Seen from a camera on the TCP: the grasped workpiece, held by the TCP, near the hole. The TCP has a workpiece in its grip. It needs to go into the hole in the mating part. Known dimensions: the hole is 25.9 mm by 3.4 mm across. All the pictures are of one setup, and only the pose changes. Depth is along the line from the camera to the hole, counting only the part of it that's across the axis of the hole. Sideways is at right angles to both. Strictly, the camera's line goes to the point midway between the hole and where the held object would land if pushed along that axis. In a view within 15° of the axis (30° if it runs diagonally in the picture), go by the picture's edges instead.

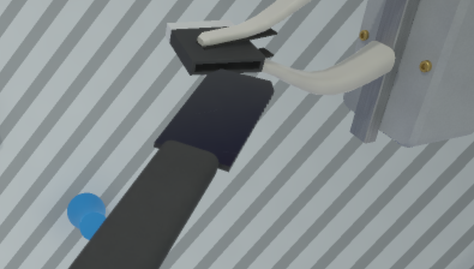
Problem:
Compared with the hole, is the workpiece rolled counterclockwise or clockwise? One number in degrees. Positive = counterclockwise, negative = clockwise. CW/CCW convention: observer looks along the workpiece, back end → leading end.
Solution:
-2.8
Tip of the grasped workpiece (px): (245, 76)

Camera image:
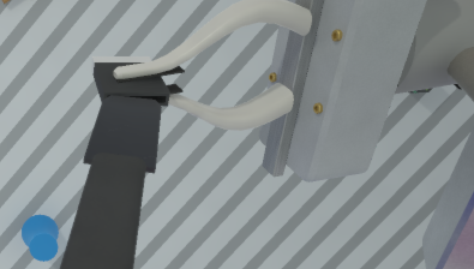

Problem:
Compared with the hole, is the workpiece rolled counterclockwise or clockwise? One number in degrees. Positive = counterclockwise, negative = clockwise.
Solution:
0.0

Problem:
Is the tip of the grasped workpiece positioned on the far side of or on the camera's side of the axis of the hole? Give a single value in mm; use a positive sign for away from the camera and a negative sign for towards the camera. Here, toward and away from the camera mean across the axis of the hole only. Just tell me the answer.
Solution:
-3

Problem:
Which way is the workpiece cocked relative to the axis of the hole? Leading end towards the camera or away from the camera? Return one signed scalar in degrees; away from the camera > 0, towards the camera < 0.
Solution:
7.6
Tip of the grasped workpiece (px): (133, 98)

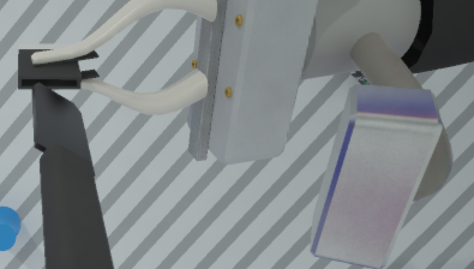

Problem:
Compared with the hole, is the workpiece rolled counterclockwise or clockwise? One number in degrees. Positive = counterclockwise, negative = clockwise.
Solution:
-31.5

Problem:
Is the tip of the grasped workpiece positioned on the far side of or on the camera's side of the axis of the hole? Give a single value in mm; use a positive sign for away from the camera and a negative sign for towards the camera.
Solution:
2

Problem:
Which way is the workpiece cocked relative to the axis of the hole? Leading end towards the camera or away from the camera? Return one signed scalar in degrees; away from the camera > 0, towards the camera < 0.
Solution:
0.2
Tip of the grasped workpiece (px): (55, 93)

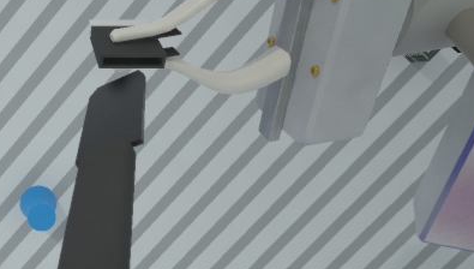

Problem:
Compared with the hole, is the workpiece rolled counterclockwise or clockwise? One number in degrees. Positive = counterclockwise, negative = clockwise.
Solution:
31.7

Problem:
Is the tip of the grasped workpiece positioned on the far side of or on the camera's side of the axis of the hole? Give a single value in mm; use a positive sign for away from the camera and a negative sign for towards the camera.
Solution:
0
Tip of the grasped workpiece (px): (118, 79)

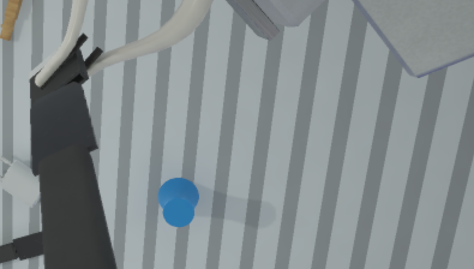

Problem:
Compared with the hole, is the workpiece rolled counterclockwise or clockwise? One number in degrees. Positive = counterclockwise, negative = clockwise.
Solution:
-14.3

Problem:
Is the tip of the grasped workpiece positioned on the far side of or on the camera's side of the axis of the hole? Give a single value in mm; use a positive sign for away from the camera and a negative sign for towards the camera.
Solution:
-4

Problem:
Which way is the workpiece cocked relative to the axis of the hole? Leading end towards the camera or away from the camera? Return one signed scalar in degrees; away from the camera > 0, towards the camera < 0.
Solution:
0.0
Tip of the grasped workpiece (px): (55, 91)

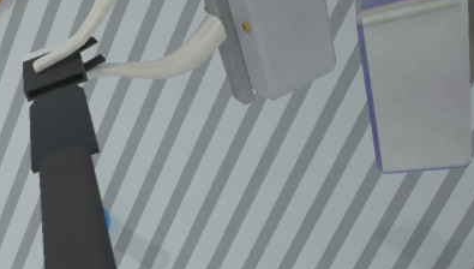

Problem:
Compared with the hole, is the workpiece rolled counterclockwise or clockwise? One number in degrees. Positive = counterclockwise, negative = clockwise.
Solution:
0.0

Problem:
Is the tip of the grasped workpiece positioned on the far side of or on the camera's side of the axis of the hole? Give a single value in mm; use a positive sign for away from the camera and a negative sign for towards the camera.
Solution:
0

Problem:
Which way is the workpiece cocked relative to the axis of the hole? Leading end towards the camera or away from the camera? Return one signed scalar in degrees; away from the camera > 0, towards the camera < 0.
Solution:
0.1
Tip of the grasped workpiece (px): (55, 92)

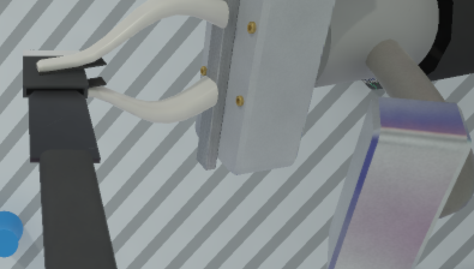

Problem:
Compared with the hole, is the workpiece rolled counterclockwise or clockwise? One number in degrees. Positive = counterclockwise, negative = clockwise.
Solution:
0.0

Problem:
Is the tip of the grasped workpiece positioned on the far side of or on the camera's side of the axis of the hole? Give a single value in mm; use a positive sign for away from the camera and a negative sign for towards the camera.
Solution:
0

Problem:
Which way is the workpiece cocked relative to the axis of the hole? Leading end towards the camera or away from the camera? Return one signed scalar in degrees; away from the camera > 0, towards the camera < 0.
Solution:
0.0
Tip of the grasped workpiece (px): (55, 91)

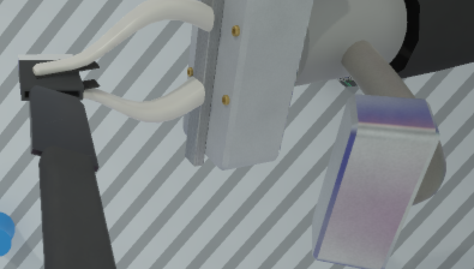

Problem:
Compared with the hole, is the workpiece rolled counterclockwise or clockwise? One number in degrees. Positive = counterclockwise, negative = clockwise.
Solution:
-17.0

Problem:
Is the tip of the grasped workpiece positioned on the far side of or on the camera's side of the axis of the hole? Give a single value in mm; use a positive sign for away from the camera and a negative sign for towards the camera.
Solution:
-5
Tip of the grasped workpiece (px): (55, 91)
